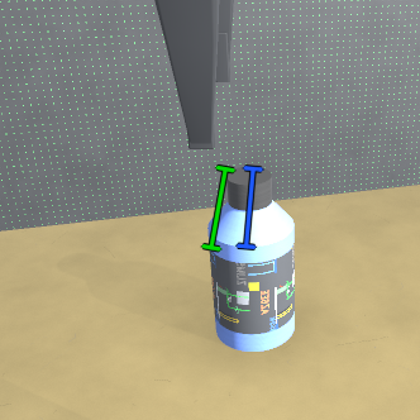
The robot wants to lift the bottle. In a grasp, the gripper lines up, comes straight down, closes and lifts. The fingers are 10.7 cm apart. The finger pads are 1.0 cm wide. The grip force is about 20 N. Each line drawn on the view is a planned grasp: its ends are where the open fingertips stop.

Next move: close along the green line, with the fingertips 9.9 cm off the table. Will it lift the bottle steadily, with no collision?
No
